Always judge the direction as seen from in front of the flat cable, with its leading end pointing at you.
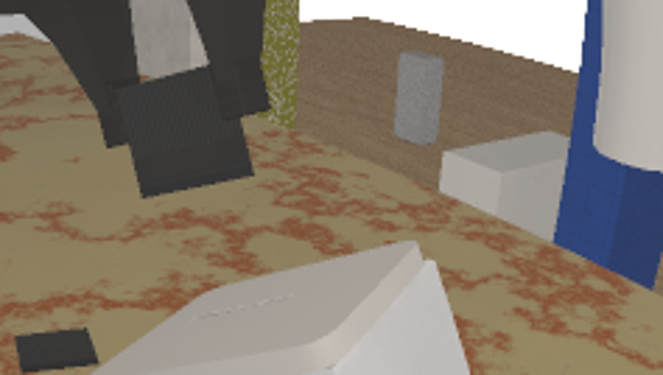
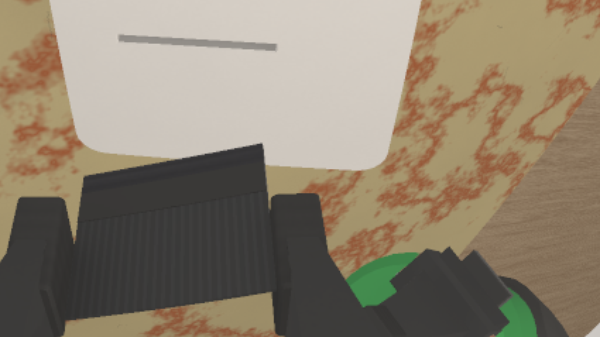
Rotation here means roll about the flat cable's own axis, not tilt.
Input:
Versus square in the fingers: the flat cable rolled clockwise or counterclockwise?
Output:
clockwise

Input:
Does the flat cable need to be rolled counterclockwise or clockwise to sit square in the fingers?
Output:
counterclockwise
